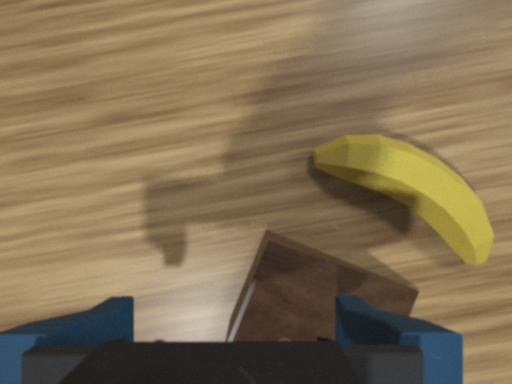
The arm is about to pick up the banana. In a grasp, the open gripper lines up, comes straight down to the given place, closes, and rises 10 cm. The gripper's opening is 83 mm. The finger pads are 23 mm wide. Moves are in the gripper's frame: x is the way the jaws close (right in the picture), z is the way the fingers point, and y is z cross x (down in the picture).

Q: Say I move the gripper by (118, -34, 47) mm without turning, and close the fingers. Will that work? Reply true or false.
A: true

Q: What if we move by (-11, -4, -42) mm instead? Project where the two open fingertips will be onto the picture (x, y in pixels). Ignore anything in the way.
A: (50, 364) and (328, 363)

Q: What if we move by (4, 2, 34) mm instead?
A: (165, 303) and (328, 302)

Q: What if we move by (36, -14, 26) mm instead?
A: (227, 275) and (399, 274)

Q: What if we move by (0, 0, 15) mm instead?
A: (145, 312) and (328, 311)

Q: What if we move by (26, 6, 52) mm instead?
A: (213, 299) and (362, 298)
